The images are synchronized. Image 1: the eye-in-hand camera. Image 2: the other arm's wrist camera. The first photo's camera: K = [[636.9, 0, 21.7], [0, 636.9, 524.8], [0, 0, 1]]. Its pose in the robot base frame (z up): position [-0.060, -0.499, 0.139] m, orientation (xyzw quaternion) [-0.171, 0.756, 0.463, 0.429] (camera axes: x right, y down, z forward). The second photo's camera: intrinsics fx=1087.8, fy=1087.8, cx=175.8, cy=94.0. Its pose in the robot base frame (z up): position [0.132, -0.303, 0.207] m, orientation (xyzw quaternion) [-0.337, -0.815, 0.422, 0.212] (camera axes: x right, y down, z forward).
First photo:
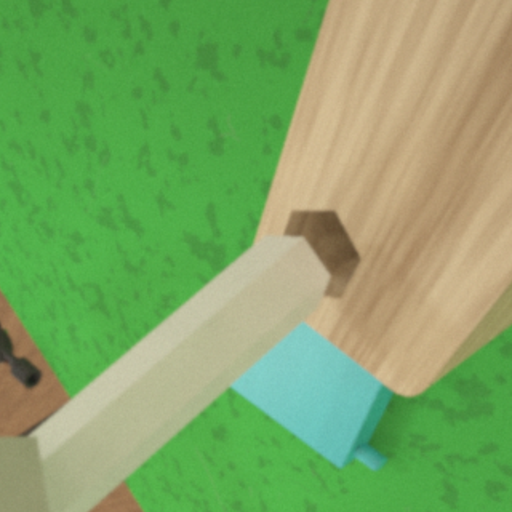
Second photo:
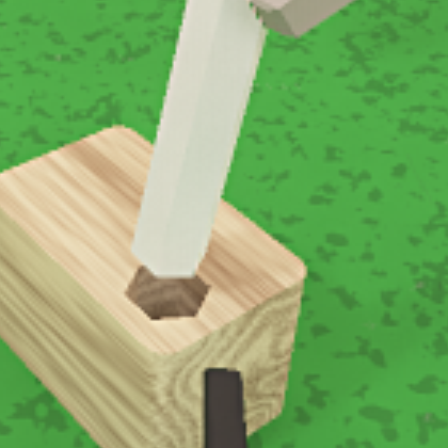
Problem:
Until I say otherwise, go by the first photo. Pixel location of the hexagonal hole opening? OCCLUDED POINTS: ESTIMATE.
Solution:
[316, 254]
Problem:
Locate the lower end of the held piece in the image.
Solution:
[291, 272]
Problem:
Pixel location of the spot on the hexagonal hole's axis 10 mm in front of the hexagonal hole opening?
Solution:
[278, 279]
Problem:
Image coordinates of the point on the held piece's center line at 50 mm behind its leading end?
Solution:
[92, 445]
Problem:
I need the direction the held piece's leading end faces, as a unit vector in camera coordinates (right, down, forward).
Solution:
[0.75, -0.65, 0.14]
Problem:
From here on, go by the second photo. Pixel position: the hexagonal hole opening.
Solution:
[167, 290]
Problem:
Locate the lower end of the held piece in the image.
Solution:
[168, 252]
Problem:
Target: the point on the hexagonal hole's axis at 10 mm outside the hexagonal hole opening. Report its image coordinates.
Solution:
[170, 255]
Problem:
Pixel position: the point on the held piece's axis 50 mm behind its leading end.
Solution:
[216, 60]
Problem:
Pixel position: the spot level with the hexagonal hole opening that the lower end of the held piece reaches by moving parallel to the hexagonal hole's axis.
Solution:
[166, 282]
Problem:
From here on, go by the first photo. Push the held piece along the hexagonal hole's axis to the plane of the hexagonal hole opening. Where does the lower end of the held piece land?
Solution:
[326, 249]
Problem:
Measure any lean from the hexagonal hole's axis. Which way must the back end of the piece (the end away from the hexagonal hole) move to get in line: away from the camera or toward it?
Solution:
Toward it
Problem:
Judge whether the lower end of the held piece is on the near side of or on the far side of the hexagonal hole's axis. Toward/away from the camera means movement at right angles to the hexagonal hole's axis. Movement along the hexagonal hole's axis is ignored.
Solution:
Near side
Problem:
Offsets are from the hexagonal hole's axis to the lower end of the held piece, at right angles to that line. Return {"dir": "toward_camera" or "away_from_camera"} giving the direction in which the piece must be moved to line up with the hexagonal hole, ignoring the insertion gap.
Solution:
{"dir": "away_from_camera"}
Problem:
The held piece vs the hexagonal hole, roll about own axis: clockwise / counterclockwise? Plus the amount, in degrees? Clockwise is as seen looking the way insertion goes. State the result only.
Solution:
0 degrees
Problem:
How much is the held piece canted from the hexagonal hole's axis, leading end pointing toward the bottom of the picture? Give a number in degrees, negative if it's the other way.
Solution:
-7
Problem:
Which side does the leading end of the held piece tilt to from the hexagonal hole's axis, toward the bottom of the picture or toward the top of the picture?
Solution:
Up
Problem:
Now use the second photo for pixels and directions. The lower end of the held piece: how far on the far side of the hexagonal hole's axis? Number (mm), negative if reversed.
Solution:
2.4
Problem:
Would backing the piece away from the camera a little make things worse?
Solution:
Yes
